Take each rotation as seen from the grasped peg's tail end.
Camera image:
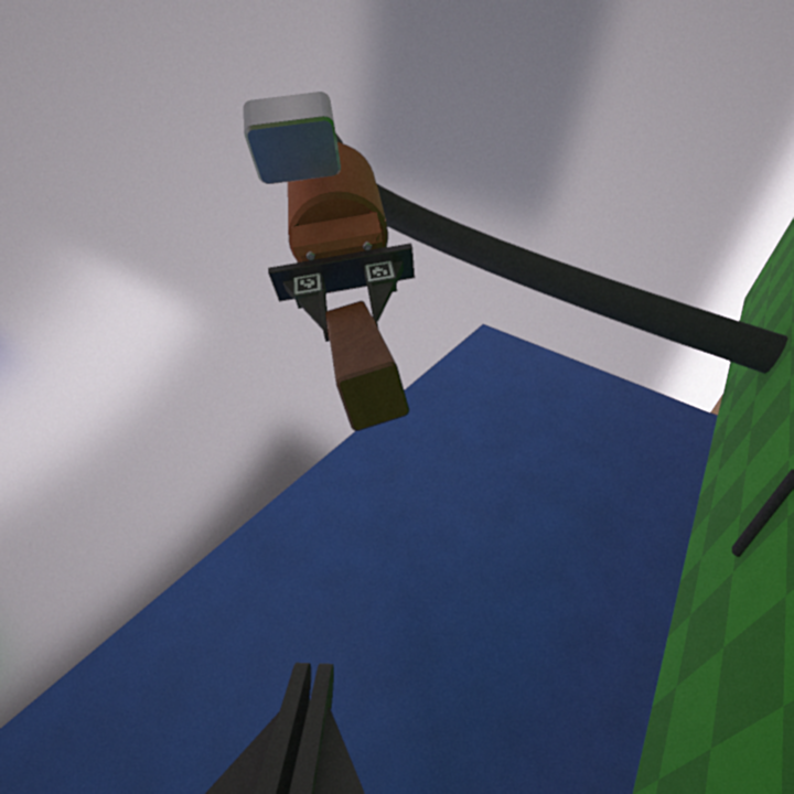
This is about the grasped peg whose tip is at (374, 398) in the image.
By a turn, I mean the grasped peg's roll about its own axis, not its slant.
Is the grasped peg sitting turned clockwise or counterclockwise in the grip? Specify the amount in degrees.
Clockwise, 6°
